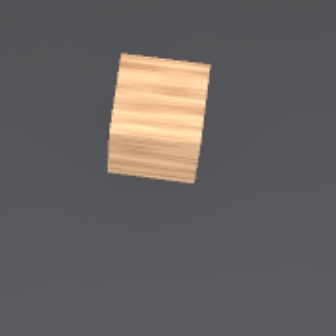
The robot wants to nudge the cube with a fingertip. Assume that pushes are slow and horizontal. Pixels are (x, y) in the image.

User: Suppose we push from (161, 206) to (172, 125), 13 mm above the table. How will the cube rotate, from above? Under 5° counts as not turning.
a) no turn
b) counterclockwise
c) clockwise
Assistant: b
